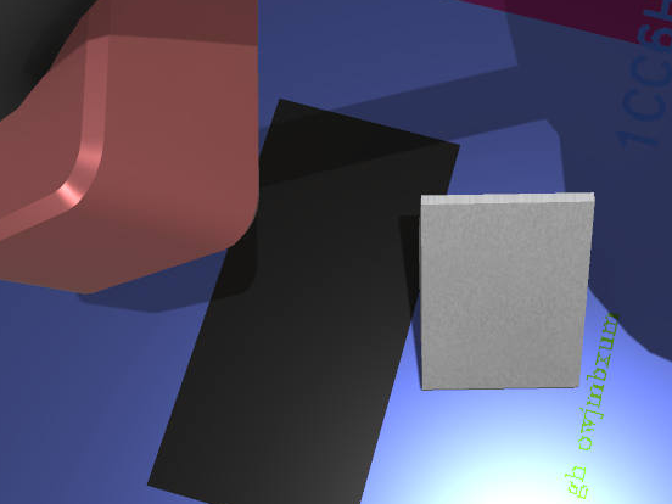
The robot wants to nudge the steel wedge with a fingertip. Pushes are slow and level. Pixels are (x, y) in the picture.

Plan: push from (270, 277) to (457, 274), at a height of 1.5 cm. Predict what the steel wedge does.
It slides along with almost no turn.
